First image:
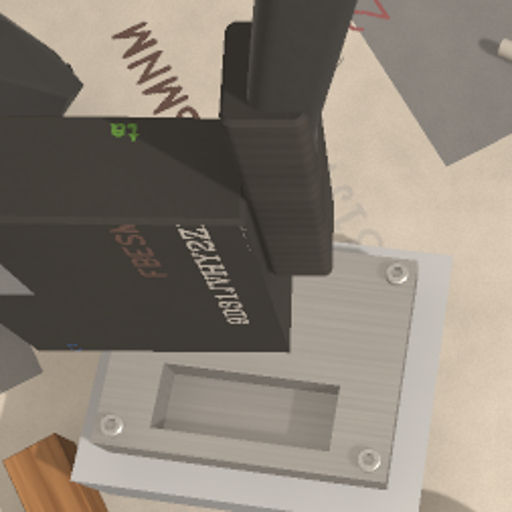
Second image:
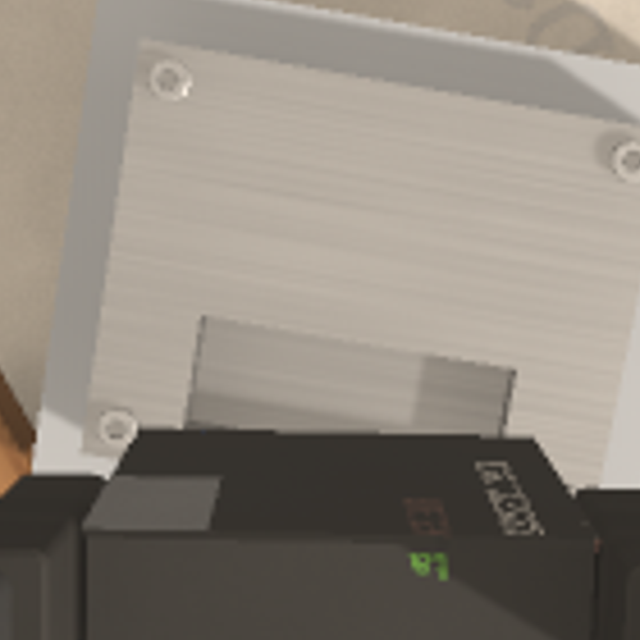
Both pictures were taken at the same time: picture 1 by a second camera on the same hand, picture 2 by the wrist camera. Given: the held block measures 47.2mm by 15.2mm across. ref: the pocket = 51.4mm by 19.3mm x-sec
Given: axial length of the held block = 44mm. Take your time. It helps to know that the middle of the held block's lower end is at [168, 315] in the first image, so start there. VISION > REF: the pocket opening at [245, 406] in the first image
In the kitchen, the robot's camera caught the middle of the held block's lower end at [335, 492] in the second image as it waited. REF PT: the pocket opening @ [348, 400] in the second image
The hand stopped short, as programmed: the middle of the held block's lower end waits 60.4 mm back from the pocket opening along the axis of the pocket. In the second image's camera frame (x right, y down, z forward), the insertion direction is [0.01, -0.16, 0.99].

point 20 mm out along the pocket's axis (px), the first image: [225, 383]
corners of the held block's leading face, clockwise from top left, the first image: [50, 280], [289, 282], [287, 350], [43, 348]
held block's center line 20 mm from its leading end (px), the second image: [337, 539]
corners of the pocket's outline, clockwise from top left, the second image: [200, 314], [516, 369], [494, 485], [182, 431]
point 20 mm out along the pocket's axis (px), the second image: [345, 425]
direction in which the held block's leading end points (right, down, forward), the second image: [-0.03, -0.17, 0.99]
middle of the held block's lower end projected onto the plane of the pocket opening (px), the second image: [348, 400]
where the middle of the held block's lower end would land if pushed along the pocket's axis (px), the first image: [244, 406]
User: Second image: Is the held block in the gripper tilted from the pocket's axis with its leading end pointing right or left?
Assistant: left
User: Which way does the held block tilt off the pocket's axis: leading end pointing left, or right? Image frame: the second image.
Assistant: left
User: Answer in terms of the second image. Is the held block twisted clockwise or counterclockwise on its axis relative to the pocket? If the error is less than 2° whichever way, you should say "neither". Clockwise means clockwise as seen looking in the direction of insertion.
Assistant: counterclockwise
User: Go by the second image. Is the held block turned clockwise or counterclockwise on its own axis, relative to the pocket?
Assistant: counterclockwise
